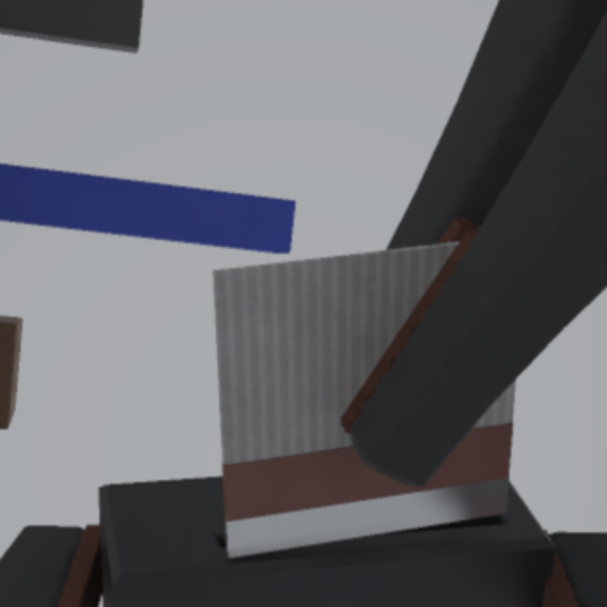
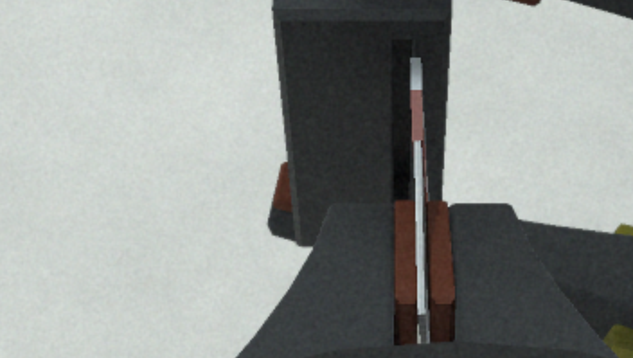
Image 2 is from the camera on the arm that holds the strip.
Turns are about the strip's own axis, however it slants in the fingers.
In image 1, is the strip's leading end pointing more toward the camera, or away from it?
away
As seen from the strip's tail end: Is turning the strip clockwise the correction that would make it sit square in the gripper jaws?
yes
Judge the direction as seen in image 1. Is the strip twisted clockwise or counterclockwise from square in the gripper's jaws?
counterclockwise
